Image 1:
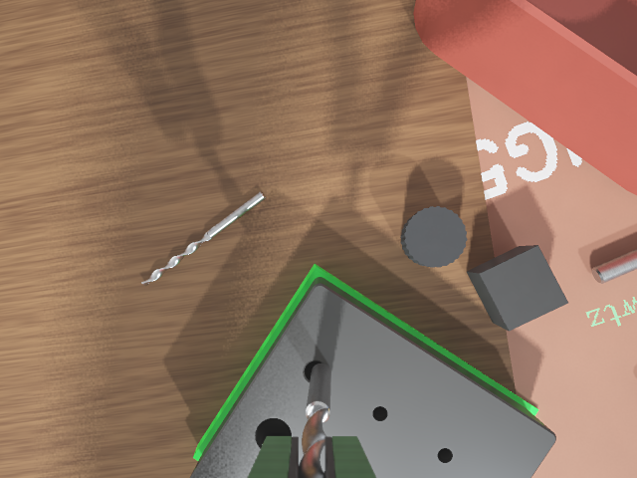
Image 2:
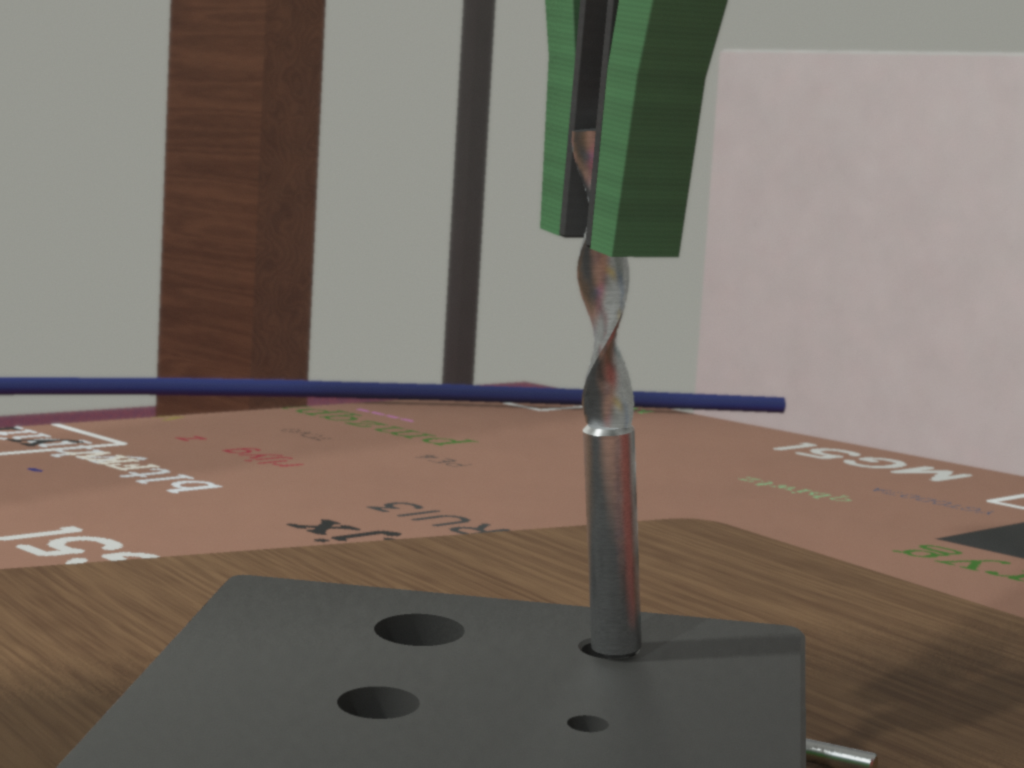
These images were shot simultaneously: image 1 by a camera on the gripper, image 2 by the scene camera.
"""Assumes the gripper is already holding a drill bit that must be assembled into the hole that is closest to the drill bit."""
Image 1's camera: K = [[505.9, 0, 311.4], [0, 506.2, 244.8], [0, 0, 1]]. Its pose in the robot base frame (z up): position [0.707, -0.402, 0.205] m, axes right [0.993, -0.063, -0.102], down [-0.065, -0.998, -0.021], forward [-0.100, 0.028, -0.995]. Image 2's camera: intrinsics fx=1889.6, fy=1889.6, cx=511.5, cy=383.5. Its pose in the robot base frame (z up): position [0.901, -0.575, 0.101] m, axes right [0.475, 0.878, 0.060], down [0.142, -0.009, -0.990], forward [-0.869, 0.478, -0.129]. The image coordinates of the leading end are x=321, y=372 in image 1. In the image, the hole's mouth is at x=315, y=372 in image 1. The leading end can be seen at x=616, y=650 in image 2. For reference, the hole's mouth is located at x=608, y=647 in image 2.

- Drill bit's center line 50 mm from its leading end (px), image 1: x=314, y=448
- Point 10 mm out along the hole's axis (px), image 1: x=314, y=381
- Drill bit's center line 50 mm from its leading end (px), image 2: x=603, y=288
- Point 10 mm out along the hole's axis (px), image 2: x=612, y=578
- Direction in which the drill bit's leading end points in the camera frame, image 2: [0.05, 0.97, 0.23]
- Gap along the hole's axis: 0.4 mm
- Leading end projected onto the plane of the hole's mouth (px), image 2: x=616, y=653
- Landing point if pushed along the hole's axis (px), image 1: x=321, y=371
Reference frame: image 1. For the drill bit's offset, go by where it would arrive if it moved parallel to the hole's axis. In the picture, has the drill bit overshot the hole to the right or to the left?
It has overshot to the right.
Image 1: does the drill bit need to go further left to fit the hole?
yes
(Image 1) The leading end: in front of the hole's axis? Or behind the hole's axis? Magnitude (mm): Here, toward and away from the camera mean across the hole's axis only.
In front, 0.1 mm
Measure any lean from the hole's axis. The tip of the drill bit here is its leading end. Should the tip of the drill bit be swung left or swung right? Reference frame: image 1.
It should be swung left.
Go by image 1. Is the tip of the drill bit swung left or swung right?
It's swung right.
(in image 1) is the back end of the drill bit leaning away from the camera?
yes
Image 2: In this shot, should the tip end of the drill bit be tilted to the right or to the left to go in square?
It should be tilted to the left.
